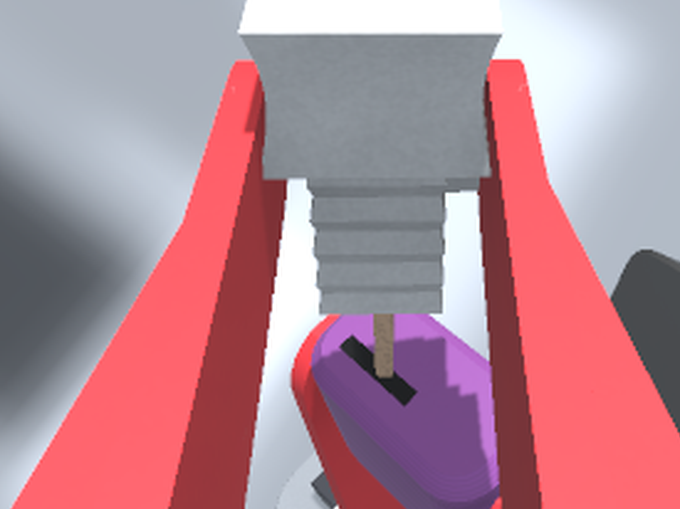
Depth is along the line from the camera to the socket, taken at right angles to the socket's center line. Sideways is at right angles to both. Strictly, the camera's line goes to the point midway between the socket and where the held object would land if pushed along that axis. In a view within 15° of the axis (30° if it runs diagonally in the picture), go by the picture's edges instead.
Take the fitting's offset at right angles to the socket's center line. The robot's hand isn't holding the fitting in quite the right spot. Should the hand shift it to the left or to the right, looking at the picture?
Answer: It should shift it to the left.

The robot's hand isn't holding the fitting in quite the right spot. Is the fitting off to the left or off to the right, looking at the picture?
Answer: It's off to the right.

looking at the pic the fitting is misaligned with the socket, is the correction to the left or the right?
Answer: to the left

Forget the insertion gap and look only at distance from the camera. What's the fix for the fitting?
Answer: Move it away from the camera.

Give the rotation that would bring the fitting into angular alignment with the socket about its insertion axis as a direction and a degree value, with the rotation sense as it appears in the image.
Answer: anticlockwise 43 deg

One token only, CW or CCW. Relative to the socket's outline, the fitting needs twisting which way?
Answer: CCW

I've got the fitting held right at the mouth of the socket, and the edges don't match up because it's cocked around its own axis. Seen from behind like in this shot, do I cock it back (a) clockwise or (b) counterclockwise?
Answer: b

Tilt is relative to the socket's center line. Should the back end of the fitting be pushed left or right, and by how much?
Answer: Left, 12°

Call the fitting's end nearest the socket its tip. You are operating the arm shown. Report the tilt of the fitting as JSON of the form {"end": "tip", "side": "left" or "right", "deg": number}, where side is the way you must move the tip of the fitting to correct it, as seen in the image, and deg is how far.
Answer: {"end": "tip", "side": "right", "deg": 12}
